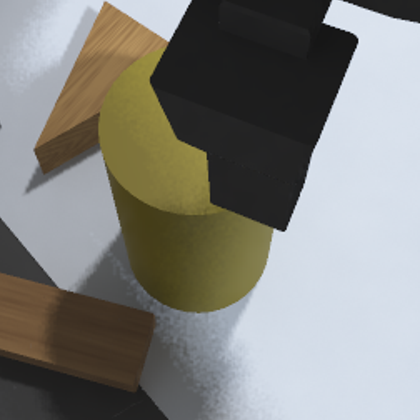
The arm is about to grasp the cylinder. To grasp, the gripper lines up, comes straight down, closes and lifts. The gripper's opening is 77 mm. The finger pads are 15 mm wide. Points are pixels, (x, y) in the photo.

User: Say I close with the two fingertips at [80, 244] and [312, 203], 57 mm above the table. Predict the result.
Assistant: It's held firmly, and lifts cleanly.
